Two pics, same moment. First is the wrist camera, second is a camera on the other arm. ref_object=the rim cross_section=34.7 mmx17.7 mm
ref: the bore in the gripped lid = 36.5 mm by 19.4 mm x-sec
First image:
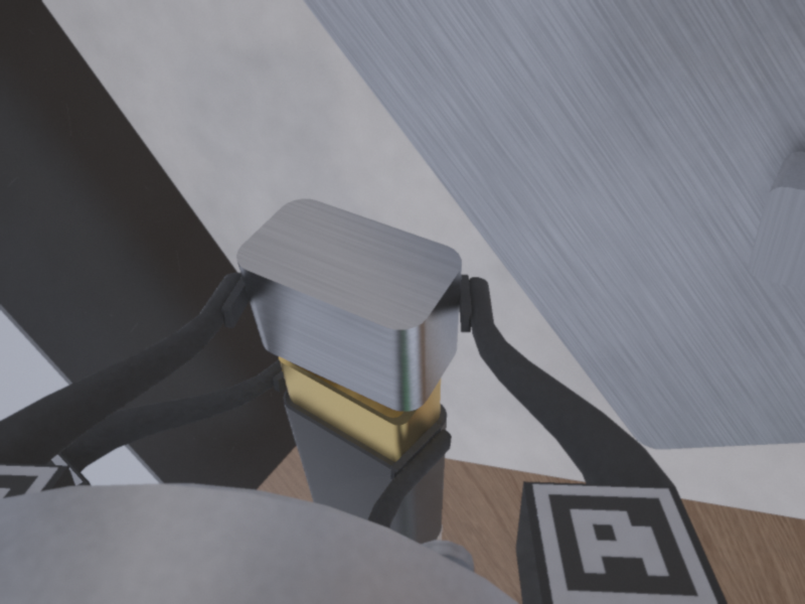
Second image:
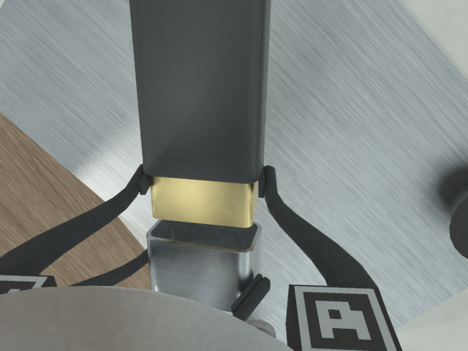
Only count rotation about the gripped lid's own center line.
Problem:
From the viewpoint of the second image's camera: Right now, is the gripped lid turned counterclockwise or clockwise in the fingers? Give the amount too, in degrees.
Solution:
26° counterclockwise

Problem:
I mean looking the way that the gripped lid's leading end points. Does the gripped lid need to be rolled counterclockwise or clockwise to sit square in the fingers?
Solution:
counterclockwise
